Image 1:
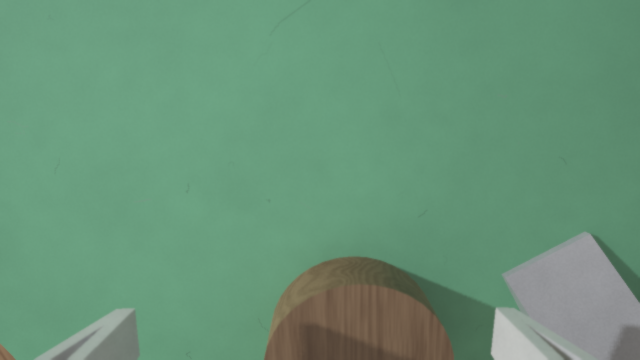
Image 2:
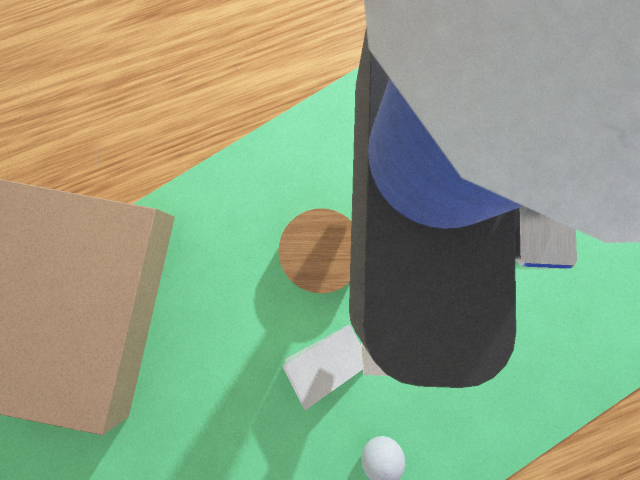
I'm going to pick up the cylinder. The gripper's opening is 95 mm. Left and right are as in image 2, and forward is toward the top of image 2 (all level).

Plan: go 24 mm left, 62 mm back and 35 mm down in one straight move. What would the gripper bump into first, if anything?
The cylinder
